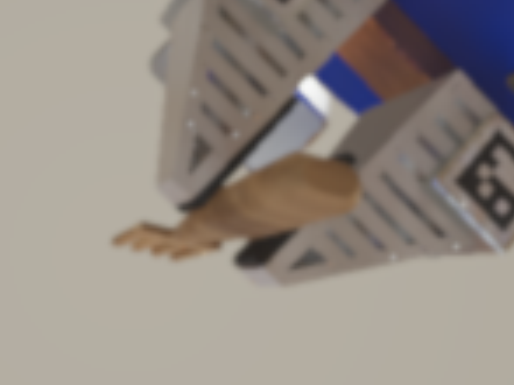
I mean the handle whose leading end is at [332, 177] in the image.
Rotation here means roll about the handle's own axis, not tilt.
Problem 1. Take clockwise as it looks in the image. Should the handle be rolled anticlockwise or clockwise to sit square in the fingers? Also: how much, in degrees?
Clockwise, 29°
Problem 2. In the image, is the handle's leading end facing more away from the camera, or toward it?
Toward
